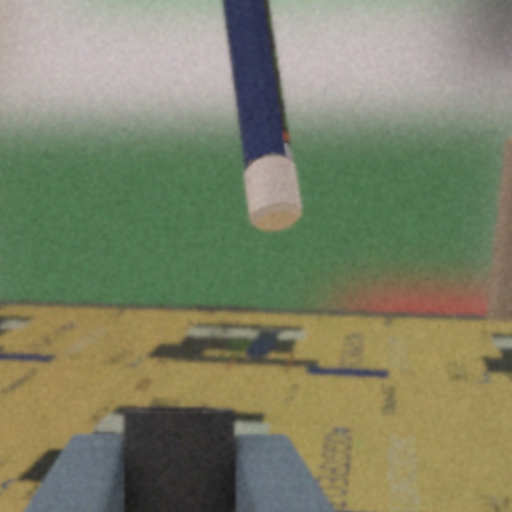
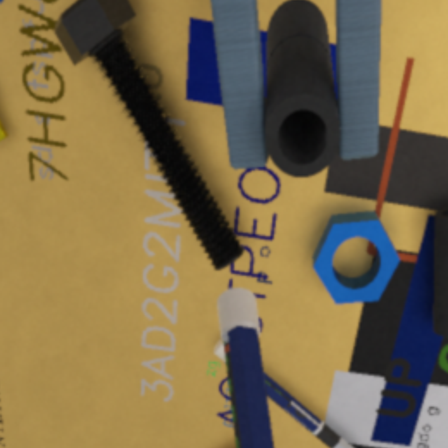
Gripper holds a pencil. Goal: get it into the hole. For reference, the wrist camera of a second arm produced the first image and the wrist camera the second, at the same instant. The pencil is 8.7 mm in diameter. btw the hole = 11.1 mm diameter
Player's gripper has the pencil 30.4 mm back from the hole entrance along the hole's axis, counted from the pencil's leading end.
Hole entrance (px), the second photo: (302, 137)
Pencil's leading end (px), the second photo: (235, 298)
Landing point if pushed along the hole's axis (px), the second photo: (239, 226)
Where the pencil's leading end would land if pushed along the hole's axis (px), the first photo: (276, 403)
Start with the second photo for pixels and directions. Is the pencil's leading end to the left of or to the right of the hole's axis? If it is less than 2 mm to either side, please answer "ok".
Left
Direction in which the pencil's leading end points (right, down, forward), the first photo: [0.10, 0.97, -0.24]
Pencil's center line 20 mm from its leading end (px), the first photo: (261, 116)
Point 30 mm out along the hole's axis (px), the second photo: (306, 205)
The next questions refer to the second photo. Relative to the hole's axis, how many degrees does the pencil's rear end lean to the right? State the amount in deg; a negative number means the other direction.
7
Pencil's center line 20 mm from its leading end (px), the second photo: (246, 376)
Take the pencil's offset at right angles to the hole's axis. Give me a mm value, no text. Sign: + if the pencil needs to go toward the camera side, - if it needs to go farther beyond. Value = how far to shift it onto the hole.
20
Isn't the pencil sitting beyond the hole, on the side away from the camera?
Yes
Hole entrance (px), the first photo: (179, 409)
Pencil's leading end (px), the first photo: (276, 221)
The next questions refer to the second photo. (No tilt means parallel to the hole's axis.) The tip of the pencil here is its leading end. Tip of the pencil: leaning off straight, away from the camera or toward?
Toward
